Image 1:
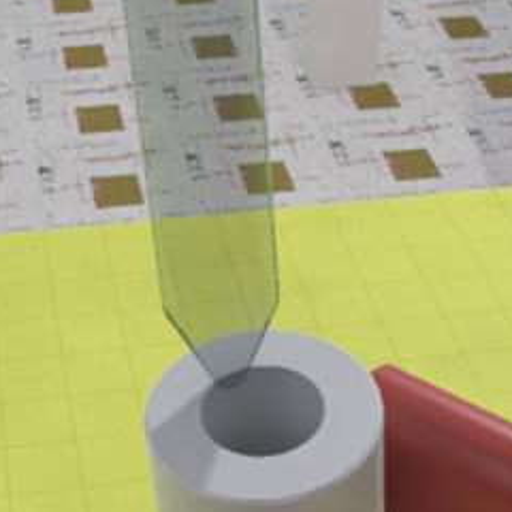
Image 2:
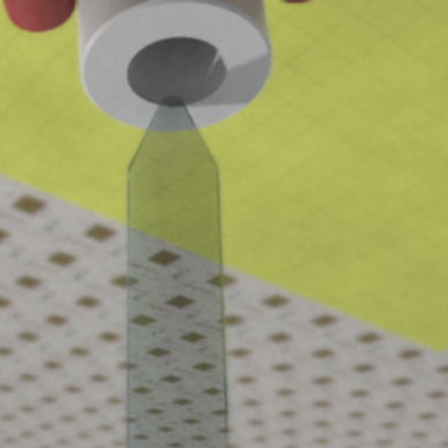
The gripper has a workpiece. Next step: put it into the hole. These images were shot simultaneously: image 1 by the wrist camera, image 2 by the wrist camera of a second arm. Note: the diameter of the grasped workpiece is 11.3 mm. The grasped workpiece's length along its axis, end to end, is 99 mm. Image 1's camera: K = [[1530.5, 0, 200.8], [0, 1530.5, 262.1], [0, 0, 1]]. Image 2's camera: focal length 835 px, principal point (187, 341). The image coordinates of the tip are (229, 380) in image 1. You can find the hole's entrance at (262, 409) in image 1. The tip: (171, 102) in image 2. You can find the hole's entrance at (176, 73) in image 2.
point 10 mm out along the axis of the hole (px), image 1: (256, 336)
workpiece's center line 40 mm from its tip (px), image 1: (191, 18)
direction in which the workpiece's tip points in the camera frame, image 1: [0.09, 0.81, 0.58]
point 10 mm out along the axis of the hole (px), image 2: (184, 141)
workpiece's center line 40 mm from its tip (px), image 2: (177, 409)
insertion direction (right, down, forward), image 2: [-0.09, -0.92, 0.39]
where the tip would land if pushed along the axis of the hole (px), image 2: (171, 101)
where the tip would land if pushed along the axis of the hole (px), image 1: (229, 382)

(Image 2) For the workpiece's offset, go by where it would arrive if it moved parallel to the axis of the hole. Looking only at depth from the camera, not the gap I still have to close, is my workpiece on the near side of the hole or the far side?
It's on the far side.

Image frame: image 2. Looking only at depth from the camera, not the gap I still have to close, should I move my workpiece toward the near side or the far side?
Toward the near side.

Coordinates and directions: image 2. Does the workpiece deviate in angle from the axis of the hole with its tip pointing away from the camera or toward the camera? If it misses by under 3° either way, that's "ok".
toward

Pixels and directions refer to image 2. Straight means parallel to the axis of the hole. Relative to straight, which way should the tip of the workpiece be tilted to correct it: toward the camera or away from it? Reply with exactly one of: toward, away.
away

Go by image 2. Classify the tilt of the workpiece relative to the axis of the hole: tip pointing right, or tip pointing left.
right

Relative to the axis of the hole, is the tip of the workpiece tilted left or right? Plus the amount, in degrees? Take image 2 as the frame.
right, 4°

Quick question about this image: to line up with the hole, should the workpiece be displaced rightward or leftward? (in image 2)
It should be displaced rightward.

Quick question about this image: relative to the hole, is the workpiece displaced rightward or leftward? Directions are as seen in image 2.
It's displaced leftward.
